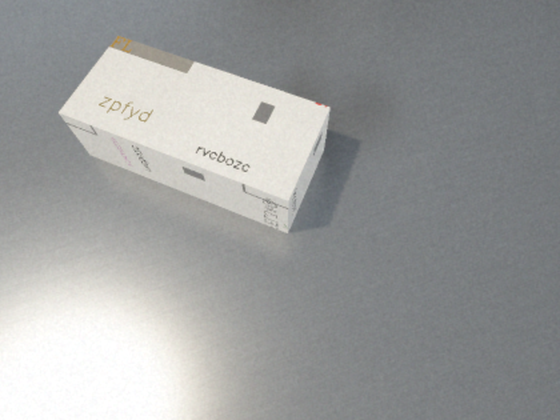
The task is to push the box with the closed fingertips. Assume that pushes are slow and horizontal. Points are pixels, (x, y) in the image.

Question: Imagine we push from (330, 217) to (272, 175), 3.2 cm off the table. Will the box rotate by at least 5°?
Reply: No
